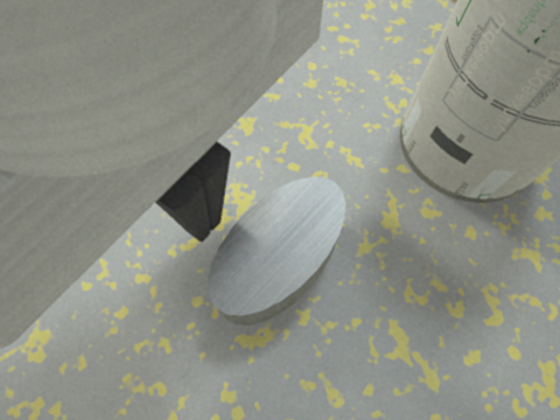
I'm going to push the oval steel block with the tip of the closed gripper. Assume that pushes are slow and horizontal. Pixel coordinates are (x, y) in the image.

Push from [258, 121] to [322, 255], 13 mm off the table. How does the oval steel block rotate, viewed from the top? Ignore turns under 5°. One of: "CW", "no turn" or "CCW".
CW
